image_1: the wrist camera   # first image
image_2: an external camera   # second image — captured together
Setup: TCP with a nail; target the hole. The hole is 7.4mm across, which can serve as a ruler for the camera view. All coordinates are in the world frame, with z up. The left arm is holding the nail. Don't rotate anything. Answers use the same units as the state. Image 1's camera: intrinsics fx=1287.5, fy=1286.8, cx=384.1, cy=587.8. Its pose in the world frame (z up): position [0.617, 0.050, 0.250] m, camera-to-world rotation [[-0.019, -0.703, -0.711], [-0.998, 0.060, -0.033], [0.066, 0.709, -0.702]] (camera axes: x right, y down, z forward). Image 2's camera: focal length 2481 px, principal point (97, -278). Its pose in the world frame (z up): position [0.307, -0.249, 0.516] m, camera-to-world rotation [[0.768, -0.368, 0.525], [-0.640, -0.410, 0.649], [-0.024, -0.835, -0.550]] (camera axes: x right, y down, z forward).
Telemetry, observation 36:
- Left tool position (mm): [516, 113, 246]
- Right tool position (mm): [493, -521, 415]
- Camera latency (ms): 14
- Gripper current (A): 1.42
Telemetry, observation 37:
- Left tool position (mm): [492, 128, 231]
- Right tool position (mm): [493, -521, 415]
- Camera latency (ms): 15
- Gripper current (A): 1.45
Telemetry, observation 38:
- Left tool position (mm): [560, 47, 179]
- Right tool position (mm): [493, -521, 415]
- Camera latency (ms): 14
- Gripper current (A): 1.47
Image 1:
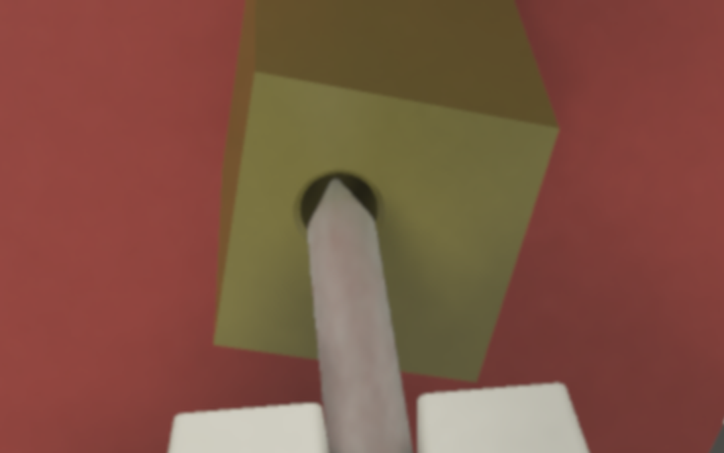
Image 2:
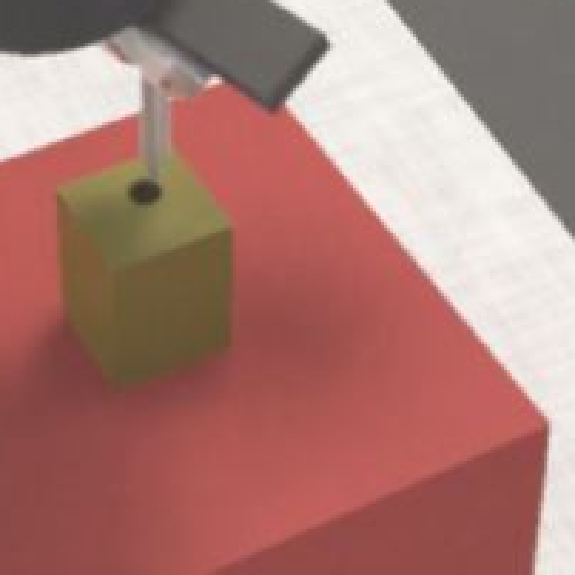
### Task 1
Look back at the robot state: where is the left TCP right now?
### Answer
[560, 47, 179]
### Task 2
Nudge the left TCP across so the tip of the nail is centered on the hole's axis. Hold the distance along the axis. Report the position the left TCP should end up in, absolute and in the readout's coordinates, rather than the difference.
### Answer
[557, 47, 179]
